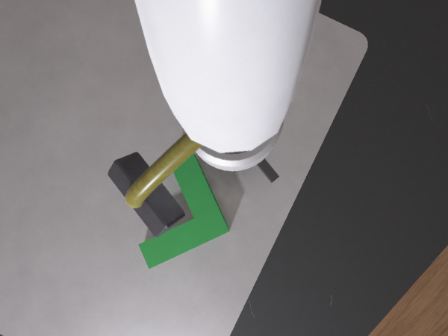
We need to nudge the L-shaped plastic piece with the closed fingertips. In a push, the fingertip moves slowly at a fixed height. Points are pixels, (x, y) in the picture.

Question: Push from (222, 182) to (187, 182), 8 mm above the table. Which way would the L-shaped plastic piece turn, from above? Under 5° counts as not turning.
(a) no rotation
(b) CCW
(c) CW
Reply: b

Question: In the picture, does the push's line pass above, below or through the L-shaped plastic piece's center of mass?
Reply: Above it

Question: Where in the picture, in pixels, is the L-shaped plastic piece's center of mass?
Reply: (189, 216)

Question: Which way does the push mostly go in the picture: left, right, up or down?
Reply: left
